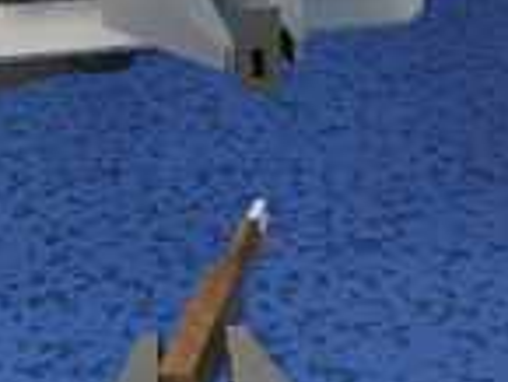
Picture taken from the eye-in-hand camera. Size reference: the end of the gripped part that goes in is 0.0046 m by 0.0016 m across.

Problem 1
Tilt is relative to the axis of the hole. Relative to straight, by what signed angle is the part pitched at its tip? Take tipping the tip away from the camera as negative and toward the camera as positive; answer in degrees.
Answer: +3°

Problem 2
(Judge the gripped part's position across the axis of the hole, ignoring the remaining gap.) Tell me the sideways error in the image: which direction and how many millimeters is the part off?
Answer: Right, 1.6 mm

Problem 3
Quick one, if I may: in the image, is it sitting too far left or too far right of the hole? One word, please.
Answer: right

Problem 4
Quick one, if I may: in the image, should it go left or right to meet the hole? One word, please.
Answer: left

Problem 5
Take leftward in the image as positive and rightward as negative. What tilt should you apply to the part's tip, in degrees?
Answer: 10°

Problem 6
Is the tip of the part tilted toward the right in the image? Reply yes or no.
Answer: yes

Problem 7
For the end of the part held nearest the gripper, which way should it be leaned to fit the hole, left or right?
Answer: right

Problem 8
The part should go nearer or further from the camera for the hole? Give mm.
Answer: Nearer, 27.8 mm.

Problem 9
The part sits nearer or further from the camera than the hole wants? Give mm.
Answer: Further, 27.8 mm.
